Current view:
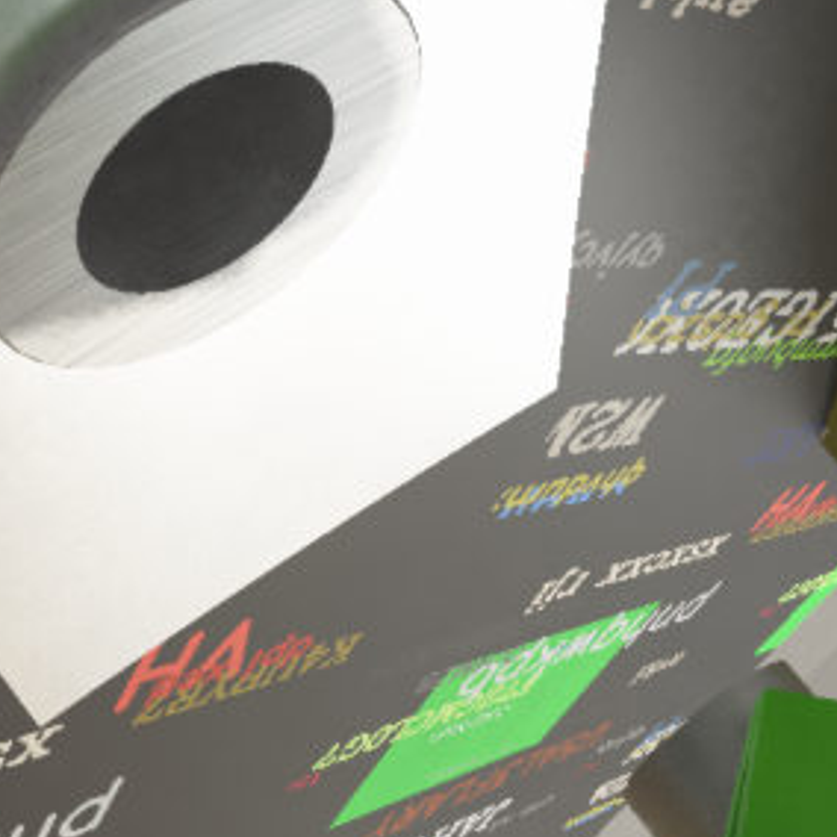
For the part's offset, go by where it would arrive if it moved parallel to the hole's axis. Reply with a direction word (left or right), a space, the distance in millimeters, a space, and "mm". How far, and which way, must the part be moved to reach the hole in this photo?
left 3.4 mm
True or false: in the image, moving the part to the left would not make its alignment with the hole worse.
True
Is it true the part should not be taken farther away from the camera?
Yes
